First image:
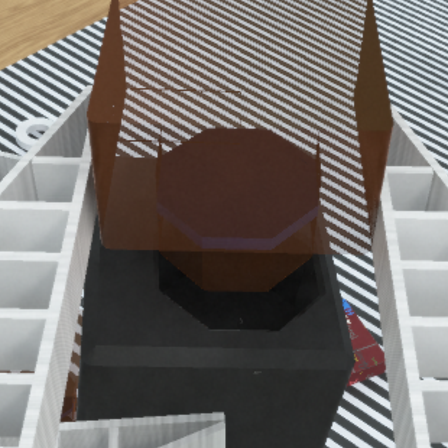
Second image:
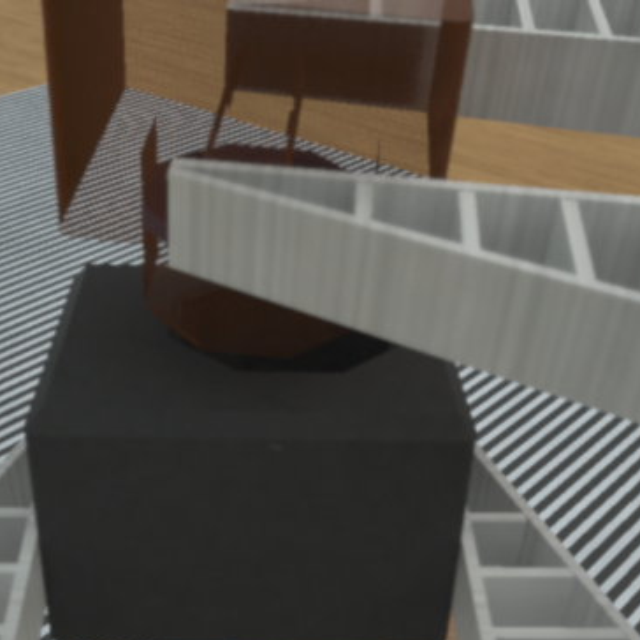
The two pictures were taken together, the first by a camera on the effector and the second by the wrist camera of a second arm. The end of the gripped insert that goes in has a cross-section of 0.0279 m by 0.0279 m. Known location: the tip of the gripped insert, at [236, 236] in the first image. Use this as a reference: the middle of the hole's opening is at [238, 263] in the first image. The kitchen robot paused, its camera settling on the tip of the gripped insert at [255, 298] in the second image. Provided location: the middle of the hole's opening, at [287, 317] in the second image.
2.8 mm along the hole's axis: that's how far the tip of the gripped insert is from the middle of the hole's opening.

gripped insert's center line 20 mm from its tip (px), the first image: [239, 157]
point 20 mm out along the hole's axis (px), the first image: [255, 184]
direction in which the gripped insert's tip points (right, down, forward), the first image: [-0.05, 0.74, 0.67]
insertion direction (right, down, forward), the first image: [-0.17, 0.76, 0.63]
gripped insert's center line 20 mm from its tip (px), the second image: [263, 154]
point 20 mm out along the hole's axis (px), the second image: [292, 169]
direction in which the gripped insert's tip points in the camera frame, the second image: [-0.07, 0.73, 0.68]
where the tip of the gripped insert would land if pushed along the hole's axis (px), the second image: [255, 318]
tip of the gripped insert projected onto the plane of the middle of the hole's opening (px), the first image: [234, 246]

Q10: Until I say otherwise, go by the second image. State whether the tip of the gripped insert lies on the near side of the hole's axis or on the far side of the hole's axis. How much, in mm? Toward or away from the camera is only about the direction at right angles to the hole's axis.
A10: 0.6 mm to the near side

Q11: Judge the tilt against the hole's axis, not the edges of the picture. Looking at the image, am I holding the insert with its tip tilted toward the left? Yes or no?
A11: Yes

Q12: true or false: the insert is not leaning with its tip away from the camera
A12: false

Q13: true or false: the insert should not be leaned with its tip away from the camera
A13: true
